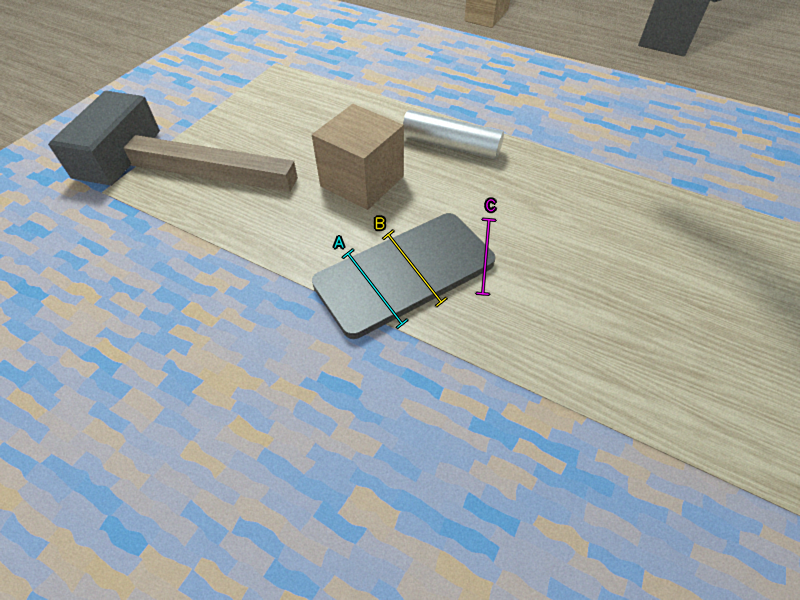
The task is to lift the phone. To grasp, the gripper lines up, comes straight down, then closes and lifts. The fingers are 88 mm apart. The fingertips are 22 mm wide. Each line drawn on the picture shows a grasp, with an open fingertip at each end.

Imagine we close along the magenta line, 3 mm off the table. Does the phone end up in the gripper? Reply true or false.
false
